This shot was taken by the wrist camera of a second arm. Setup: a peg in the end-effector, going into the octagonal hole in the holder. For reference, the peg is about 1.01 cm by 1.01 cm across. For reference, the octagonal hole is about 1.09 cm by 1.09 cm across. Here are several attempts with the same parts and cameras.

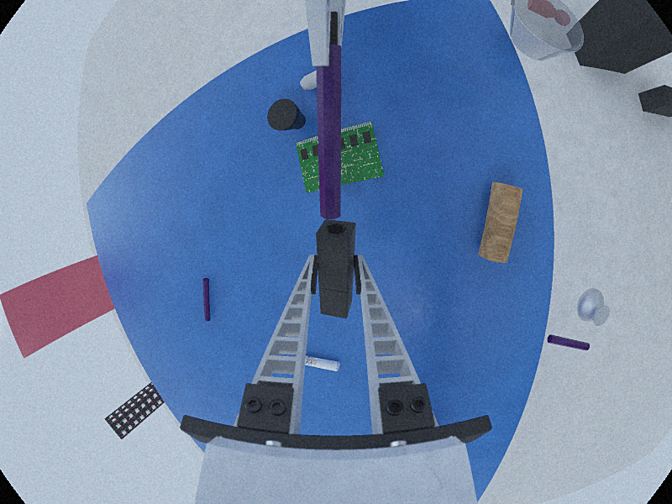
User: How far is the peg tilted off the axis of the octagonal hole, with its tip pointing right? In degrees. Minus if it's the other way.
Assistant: 0.1

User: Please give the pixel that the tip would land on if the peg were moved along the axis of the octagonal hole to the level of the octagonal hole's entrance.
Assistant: [330, 232]

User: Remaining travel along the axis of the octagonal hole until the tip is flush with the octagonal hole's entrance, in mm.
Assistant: 10.7 mm

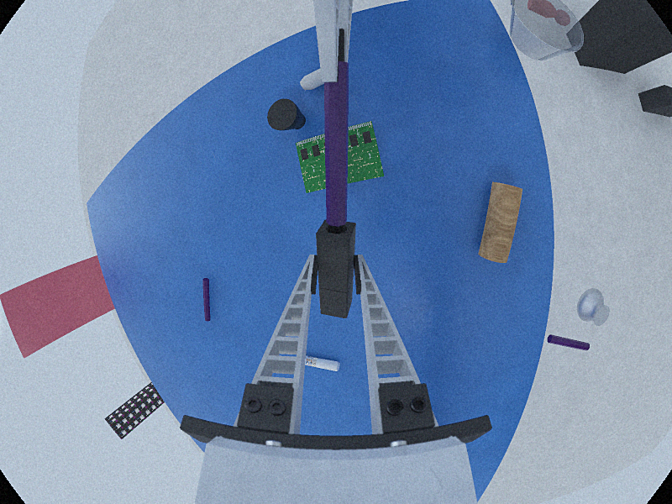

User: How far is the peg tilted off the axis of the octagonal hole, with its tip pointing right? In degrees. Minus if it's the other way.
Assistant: 0.0

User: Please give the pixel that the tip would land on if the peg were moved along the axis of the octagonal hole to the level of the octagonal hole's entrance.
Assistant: [336, 228]

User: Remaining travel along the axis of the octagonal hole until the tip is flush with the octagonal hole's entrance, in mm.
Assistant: 4.1 mm

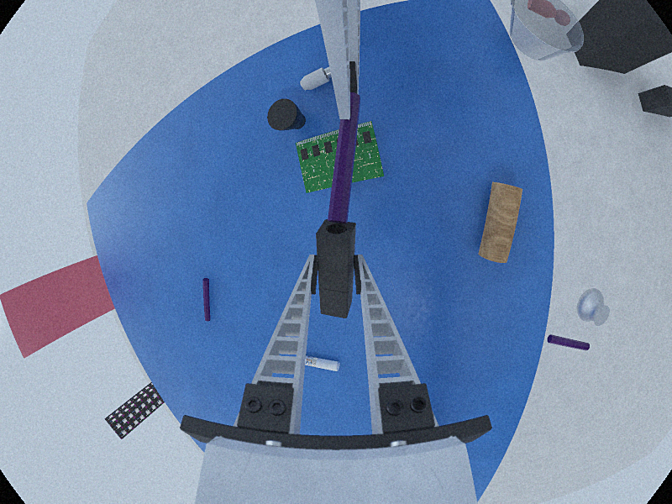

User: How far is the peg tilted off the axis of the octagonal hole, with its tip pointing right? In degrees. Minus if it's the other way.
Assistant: -6.6

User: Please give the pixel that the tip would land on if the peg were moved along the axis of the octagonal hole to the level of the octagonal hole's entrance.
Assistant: [337, 226]

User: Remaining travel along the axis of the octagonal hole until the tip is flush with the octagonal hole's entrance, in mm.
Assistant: 3.1 mm

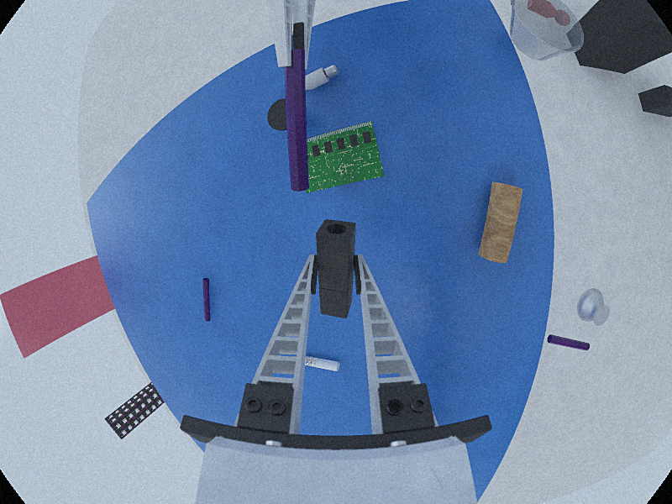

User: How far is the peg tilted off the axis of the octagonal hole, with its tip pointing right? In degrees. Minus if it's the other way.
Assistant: 0.0

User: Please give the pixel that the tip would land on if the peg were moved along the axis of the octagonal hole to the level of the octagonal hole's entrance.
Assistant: [301, 211]

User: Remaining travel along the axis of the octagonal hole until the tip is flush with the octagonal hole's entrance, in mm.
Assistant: 15.6 mm

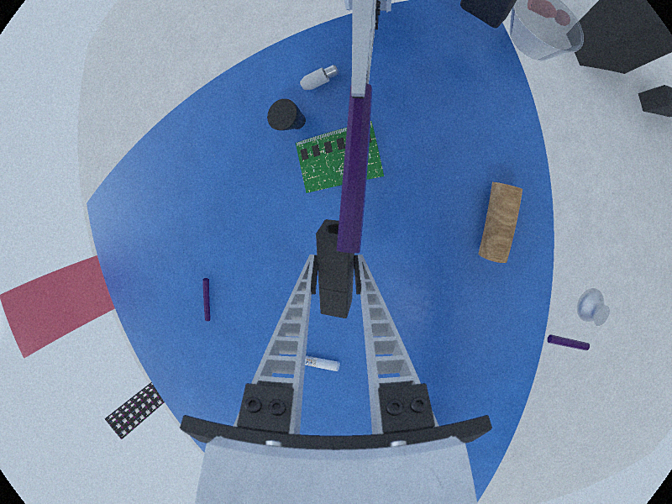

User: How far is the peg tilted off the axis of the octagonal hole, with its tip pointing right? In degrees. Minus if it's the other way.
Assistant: -4.2

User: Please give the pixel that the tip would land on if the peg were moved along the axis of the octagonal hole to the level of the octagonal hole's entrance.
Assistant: [348, 256]

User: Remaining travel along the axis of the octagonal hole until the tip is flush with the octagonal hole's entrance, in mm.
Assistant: 2.6 mm

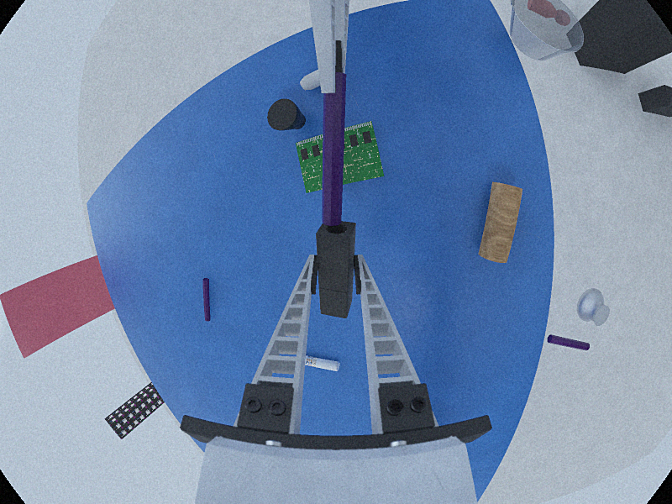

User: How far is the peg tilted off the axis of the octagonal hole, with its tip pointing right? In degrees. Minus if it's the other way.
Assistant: -1.6

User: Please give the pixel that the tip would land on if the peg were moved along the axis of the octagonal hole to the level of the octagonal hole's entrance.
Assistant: [331, 223]

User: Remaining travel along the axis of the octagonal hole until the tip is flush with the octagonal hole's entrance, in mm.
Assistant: 0.6 mm
